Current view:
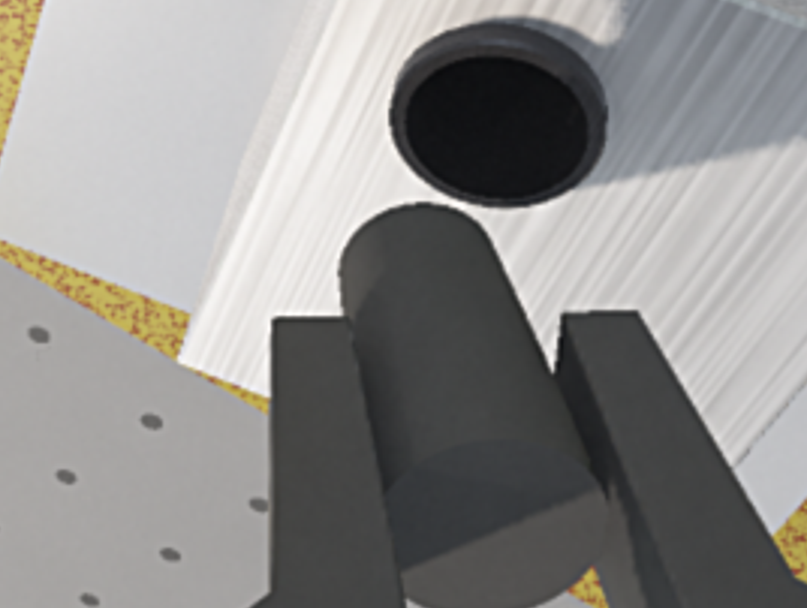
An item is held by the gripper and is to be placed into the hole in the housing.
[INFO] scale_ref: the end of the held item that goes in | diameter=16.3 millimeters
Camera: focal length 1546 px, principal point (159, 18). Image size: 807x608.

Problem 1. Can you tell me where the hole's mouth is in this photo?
(495, 129)
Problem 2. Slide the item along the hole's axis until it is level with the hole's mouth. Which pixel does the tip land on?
(431, 186)
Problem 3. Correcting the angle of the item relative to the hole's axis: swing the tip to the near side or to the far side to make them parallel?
Near side
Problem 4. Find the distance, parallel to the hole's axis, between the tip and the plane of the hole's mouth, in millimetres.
11.9 mm
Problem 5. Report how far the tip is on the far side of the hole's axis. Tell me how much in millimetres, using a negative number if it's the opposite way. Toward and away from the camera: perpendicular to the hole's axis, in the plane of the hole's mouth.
8.1
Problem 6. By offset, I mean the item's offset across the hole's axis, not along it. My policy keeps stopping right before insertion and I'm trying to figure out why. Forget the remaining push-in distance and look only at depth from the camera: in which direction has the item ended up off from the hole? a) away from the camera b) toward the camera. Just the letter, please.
a
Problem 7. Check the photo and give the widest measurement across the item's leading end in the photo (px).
159
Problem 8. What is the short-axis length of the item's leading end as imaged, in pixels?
129
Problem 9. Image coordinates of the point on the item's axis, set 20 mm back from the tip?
(457, 415)
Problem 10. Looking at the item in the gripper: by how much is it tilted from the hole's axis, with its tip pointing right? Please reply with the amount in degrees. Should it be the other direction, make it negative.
-15
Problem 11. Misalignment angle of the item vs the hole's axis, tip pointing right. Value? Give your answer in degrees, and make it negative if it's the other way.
-15
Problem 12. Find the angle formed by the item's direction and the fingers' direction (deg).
0
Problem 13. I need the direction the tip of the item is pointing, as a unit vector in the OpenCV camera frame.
[-0.01, -0.44, 0.90]
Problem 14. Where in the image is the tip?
(417, 269)
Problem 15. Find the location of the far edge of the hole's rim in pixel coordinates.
(484, 197)
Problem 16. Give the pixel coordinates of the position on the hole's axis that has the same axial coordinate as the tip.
(485, 212)
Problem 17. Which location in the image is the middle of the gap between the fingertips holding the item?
(450, 376)
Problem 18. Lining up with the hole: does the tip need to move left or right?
Right
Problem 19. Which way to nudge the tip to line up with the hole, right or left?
Right
